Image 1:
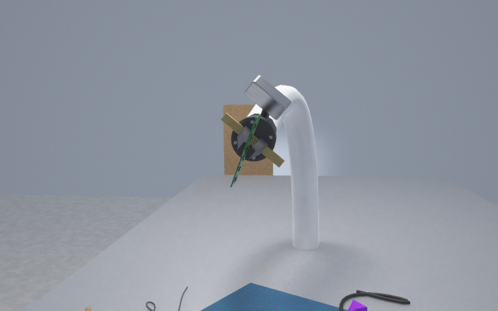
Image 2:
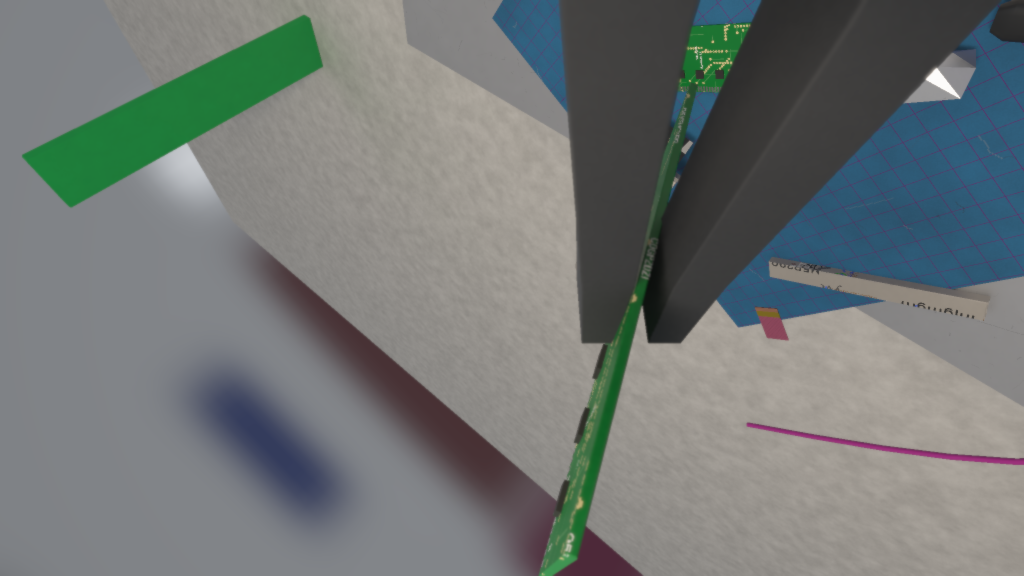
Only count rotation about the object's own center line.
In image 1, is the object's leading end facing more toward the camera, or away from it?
toward
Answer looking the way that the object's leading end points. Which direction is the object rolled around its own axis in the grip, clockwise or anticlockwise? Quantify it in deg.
19 degrees clockwise
